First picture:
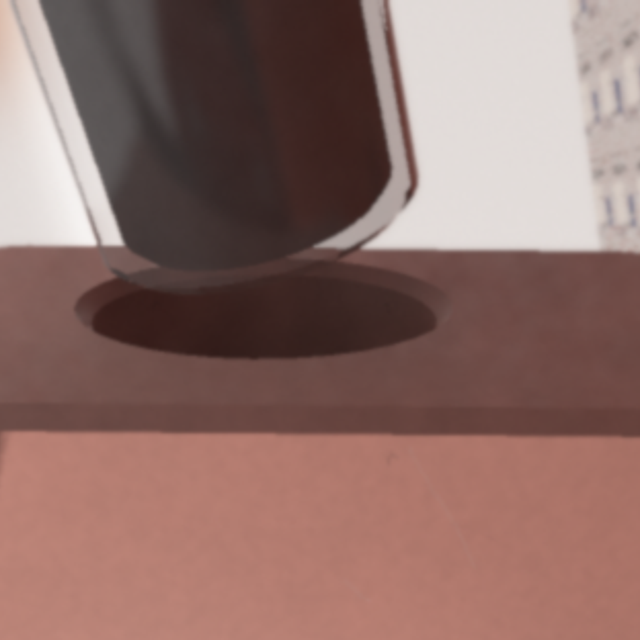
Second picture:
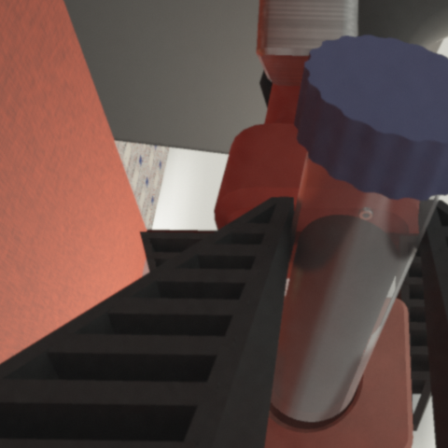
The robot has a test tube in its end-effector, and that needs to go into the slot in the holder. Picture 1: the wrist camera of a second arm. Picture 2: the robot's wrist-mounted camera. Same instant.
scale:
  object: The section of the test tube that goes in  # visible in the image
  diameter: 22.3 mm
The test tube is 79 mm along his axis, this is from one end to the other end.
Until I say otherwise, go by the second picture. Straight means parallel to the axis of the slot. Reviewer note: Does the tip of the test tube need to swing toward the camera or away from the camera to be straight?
The tip needs to swing 8° away from the camera.
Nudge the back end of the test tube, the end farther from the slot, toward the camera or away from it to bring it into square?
Toward the camera
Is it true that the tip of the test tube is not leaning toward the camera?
No
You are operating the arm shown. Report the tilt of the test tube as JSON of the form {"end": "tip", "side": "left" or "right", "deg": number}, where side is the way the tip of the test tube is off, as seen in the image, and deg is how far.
{"end": "tip", "side": "left", "deg": 15}
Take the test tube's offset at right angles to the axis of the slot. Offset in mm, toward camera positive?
2 mm
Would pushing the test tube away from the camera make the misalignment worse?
No
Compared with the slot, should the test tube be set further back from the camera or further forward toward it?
Further back
